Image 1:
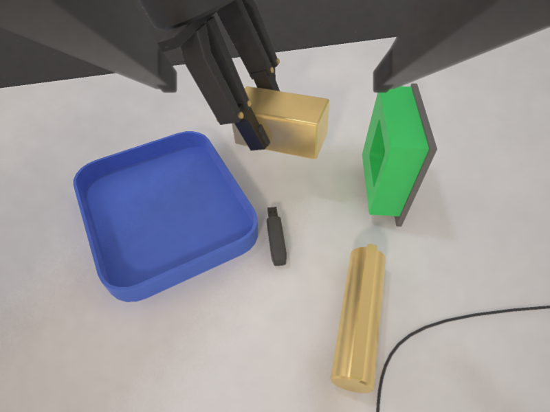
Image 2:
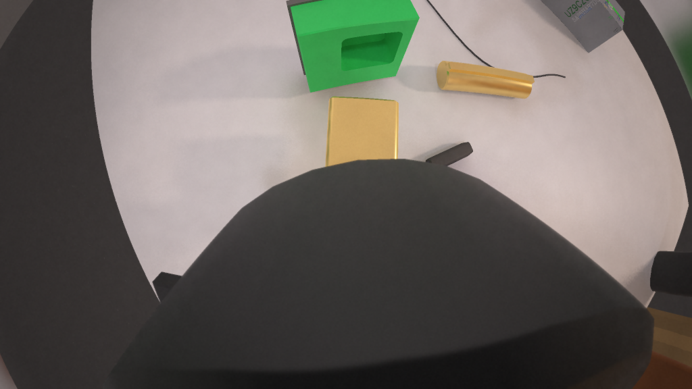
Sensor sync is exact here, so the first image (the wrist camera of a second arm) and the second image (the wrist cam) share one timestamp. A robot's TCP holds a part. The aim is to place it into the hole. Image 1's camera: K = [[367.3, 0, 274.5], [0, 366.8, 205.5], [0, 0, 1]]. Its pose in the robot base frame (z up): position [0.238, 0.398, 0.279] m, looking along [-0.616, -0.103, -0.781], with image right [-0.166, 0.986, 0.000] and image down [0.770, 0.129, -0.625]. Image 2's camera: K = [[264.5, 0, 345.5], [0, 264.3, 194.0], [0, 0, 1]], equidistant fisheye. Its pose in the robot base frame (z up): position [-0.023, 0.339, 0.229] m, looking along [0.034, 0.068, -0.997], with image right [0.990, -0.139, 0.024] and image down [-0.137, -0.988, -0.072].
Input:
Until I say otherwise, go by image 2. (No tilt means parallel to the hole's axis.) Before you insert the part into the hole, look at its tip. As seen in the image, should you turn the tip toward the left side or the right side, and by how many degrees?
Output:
The left side, 16.6 degrees
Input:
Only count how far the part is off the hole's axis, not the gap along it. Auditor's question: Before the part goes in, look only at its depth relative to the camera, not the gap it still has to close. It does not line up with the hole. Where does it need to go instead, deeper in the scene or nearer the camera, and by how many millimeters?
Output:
Deeper in the scene, 11.0 mm
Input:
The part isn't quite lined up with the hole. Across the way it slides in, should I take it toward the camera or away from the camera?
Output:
away
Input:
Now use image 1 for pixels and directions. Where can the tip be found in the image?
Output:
(323, 129)
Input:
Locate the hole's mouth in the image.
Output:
(376, 153)
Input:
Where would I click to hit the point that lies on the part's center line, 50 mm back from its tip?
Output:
(265, 119)
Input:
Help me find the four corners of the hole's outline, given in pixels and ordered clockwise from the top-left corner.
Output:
(379, 117), (385, 152), (373, 189), (369, 154)
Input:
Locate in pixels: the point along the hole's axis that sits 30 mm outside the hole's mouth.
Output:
(338, 151)
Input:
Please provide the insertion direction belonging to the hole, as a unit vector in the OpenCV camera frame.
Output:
[1.00, 0.05, -0.04]
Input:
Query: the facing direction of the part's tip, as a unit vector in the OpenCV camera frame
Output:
[0.94, 0.23, -0.26]
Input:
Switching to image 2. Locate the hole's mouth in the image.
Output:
(370, 52)
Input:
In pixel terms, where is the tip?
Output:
(362, 108)
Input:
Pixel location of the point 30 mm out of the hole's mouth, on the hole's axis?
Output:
(382, 89)
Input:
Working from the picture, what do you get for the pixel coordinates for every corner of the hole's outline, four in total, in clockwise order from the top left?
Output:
(341, 39), (404, 31), (392, 63), (341, 71)
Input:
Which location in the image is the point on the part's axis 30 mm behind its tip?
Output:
(360, 158)
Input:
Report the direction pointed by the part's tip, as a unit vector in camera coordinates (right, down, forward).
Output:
[0.04, -1.00, 0.01]
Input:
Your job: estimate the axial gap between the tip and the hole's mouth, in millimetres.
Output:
42.9 mm
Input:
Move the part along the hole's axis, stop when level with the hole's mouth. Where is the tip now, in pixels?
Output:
(344, 50)
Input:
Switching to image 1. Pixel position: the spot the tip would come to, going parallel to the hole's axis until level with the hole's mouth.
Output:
(376, 132)
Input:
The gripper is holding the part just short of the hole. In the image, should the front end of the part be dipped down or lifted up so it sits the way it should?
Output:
up
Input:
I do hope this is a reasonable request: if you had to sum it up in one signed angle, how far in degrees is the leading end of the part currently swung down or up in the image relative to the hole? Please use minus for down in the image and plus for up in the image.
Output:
-7.9°
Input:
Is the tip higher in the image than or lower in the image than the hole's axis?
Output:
higher
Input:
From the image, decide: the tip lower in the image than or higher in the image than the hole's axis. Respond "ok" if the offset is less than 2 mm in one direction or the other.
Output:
higher
